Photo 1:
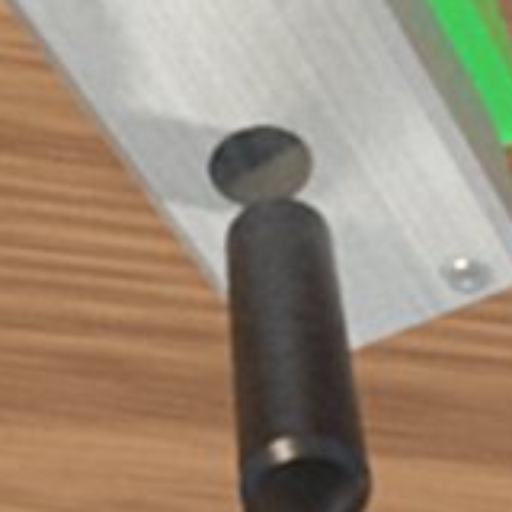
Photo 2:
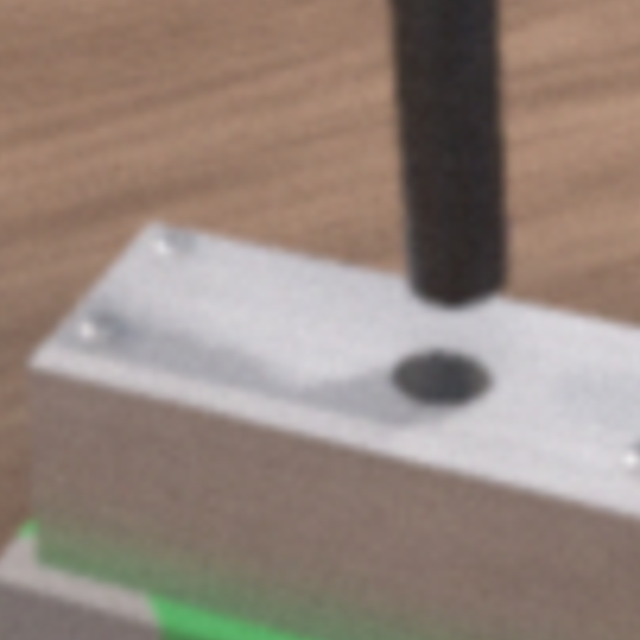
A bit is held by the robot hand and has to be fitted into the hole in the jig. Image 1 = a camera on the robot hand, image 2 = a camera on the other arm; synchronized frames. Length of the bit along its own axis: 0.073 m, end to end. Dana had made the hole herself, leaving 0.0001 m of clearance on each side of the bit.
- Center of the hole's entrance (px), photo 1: (260, 167)
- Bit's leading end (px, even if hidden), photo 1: (277, 237)
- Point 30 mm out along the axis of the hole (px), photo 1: (291, 419)
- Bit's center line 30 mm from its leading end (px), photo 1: (303, 471)
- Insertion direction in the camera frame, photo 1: [0.00, -0.61, 0.80]
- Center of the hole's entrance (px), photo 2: (441, 377)
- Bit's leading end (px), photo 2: (458, 291)
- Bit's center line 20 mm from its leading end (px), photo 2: (447, 75)
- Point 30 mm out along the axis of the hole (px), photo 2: (468, 74)
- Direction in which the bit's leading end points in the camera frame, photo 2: [0.14, 0.83, 0.53]
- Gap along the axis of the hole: 9.1 mm
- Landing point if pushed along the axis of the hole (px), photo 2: (450, 376)
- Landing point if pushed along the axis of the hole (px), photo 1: (269, 170)
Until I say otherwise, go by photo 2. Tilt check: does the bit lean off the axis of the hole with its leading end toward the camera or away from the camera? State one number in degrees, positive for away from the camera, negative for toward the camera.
-5
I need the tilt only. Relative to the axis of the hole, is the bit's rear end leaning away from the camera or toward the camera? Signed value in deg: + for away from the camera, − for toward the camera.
5
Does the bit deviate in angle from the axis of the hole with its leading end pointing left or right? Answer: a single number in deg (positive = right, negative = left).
7
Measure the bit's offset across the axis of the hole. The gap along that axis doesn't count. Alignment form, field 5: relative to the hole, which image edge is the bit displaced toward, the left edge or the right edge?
Right edge
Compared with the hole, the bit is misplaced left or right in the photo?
Right
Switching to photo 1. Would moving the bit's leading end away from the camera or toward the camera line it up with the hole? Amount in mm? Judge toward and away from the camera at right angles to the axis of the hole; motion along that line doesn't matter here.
Toward, 0.5 mm
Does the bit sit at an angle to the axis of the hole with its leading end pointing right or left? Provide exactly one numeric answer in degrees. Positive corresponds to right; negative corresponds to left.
1
